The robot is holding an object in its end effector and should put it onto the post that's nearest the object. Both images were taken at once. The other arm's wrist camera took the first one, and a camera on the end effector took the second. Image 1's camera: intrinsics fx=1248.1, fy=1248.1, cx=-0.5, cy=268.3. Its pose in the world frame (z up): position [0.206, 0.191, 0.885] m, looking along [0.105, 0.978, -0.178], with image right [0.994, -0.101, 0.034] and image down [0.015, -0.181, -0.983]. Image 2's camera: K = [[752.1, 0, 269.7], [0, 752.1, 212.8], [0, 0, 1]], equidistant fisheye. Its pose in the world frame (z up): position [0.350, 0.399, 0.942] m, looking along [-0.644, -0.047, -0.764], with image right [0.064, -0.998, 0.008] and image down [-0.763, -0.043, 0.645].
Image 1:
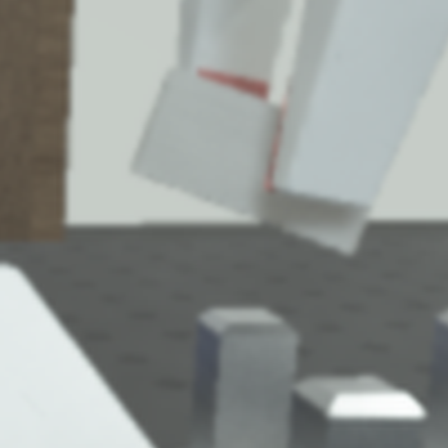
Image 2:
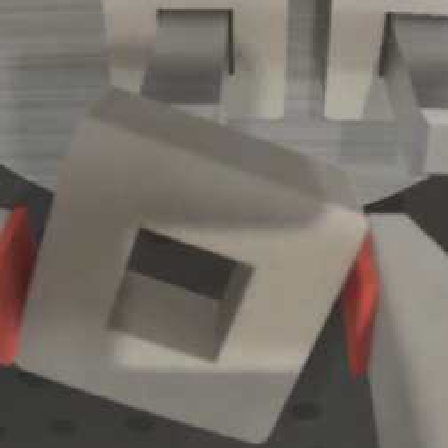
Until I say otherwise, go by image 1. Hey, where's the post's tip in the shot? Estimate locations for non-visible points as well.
(247, 315)

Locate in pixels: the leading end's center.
(238, 210)

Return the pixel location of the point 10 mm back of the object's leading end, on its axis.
(259, 157)

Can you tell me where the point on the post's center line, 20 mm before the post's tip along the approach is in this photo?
(254, 207)

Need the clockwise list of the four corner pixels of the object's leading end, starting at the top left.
(127, 170), (144, 173), (334, 245), (353, 256)

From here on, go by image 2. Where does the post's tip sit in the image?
(179, 146)

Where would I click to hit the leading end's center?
(189, 242)

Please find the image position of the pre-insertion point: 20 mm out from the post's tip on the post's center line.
(167, 222)

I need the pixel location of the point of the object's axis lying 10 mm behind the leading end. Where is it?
(183, 270)

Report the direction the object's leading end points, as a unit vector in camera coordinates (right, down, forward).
[-0.02, -0.37, 0.93]

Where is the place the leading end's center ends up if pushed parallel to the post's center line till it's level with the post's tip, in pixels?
(198, 165)

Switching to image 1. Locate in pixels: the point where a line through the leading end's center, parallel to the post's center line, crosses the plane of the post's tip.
(231, 319)

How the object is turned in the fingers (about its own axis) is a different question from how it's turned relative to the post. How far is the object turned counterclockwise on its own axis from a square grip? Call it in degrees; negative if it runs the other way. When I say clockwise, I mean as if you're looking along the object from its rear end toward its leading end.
-20.0

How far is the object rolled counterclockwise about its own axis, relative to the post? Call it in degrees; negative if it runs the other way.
-20.1

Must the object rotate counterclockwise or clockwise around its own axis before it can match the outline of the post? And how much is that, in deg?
20.1 degrees counterclockwise

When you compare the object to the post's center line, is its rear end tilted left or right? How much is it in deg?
17.6 degrees right

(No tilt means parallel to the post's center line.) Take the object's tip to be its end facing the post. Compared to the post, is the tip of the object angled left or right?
Left.

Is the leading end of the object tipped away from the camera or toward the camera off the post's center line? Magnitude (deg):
6.3 degrees toward

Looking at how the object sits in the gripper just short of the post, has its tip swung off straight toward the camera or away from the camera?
Its tip has swung 6.3° toward the camera.

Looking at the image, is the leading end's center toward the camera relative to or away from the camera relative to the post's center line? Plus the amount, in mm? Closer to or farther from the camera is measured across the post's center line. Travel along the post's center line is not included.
4.3 mm toward

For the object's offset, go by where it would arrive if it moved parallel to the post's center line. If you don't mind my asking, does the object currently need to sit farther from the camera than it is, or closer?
farther

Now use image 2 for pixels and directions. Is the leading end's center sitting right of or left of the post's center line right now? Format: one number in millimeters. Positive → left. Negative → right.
-3.7

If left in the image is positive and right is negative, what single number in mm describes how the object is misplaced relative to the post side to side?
-3.7 mm
